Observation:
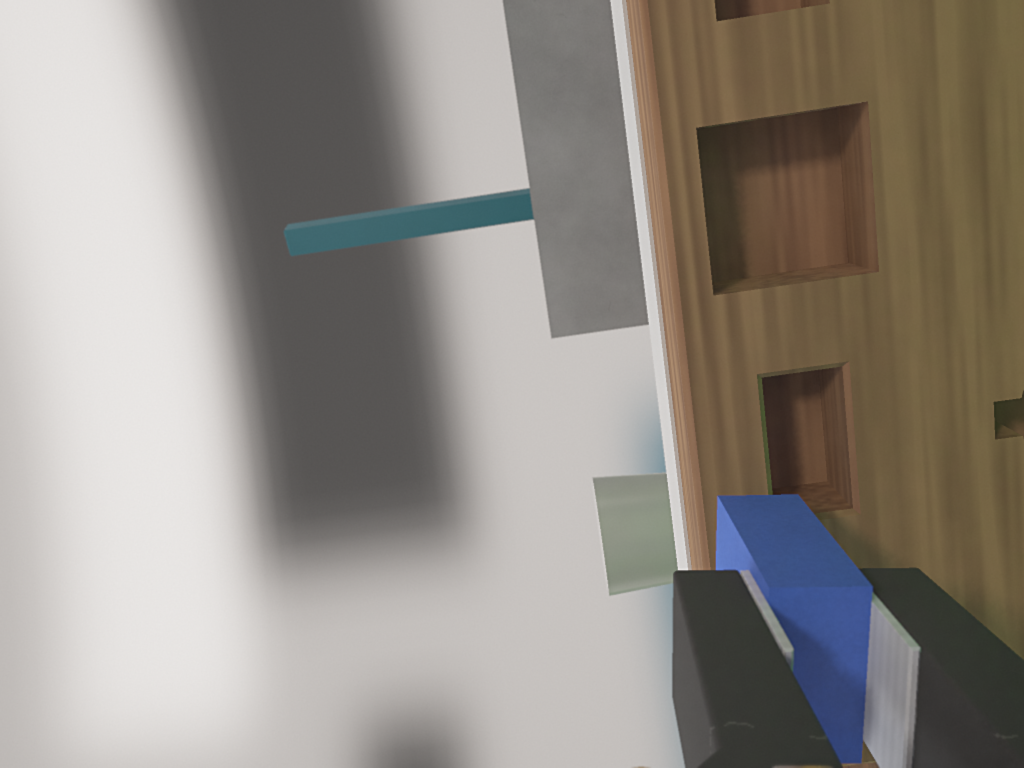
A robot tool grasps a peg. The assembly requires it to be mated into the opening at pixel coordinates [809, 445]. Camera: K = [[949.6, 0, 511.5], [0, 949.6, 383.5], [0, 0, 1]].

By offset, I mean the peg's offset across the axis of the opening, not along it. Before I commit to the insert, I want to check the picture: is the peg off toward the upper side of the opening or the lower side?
It's off toward the lower side in the picture.
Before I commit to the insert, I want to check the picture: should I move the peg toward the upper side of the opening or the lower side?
Move it toward the upper side in the picture.
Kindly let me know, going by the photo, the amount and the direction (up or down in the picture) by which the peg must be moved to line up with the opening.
Up, 18 mm
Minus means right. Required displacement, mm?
-12 mm
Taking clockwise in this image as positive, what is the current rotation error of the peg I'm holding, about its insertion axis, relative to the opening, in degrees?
+7°
